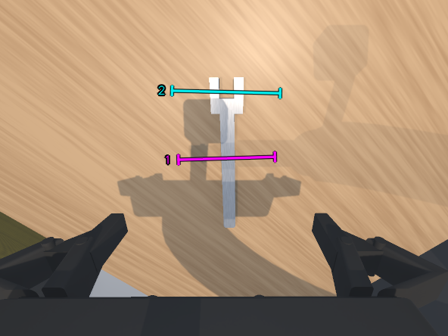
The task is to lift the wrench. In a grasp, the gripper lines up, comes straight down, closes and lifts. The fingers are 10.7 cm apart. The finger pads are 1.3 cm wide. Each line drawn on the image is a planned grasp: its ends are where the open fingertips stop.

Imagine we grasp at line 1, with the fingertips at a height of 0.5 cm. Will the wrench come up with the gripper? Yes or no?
Yes
